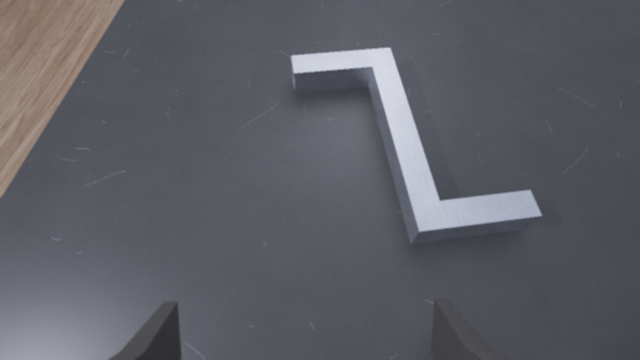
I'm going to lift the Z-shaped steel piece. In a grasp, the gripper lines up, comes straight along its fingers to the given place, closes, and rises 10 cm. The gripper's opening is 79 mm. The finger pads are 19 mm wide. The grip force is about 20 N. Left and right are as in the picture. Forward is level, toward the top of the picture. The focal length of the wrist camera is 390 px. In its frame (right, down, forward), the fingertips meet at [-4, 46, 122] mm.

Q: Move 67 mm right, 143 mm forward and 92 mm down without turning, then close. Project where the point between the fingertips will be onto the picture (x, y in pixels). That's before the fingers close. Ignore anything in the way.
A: [405, 132]

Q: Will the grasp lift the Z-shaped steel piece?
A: Yes

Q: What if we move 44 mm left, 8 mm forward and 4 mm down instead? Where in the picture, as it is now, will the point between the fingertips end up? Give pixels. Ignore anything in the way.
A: [175, 302]

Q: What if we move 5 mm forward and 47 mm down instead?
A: [307, 332]

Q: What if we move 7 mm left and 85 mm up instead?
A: [253, 222]

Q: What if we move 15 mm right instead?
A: [356, 328]
